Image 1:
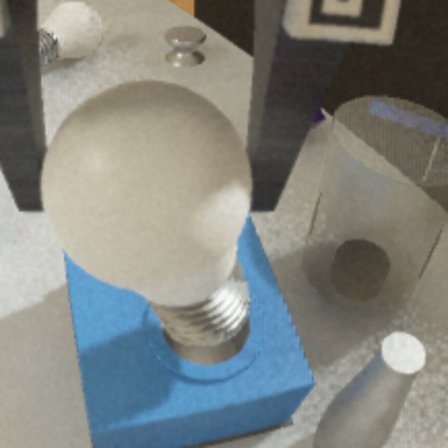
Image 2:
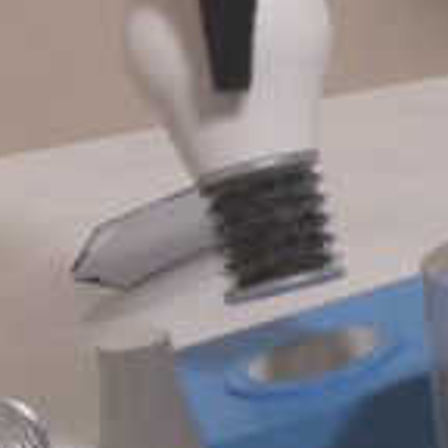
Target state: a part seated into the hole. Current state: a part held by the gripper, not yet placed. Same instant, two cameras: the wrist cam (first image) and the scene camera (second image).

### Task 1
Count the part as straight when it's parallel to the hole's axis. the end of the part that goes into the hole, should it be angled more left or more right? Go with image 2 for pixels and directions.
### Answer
right

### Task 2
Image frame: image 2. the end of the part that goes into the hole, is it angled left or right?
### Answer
left

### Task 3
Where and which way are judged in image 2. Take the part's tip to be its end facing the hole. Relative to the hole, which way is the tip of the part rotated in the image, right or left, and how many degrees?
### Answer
Left, 2 degrees

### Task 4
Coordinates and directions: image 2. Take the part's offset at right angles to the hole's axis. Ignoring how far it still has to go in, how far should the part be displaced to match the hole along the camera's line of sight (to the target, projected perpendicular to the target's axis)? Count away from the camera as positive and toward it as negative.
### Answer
-2 mm

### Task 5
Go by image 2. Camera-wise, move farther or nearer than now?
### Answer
Nearer

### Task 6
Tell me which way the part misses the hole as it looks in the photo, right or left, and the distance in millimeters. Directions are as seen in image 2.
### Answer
Left, 2 millimeters

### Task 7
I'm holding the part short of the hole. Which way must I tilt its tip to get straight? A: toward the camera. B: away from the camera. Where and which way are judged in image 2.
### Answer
B

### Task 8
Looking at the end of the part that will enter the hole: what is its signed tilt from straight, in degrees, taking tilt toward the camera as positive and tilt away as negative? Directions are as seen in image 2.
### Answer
18°

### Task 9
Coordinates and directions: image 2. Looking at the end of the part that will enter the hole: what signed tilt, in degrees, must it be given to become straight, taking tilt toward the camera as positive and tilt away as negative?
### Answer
-18°
